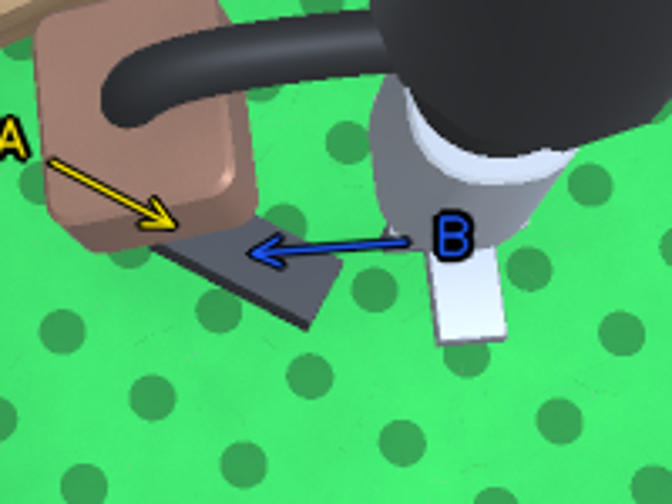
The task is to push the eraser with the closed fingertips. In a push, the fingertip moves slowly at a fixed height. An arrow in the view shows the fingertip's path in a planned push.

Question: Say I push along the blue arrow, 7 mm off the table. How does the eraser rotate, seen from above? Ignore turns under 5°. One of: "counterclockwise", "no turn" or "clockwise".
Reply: clockwise
